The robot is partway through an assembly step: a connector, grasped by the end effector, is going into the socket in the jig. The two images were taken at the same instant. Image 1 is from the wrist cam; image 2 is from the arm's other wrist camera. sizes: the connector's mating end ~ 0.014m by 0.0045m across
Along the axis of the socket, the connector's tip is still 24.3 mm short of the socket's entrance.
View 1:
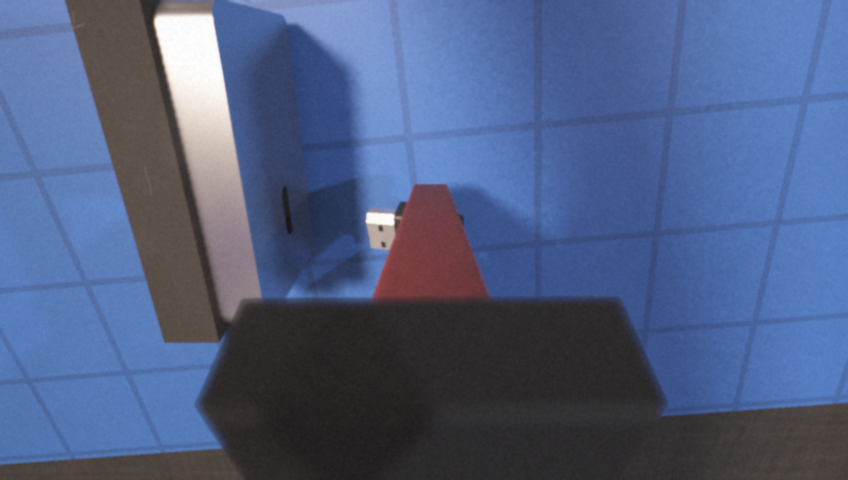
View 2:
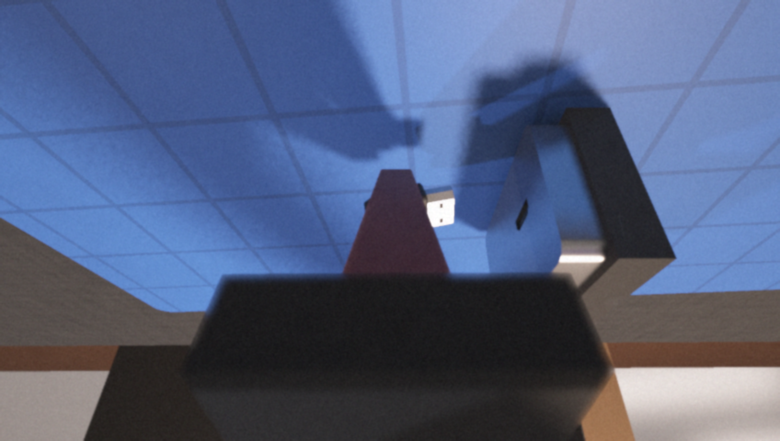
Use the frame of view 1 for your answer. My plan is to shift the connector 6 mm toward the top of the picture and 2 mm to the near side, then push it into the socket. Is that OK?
No. Swing the connector's tail end 4° toward the top of the picture and 11° to the far side, pivoting on its tip. Twist it 17° clockwise, as seen from its tail end. Then make that move, and push it straight in.
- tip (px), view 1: (370, 230)
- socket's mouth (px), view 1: (287, 211)
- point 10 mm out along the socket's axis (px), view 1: (321, 211)
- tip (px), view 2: (451, 206)
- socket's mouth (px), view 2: (522, 216)
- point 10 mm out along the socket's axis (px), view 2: (492, 216)
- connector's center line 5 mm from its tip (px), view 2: (437, 209)
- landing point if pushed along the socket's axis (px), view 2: (527, 206)
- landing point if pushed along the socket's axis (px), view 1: (289, 231)
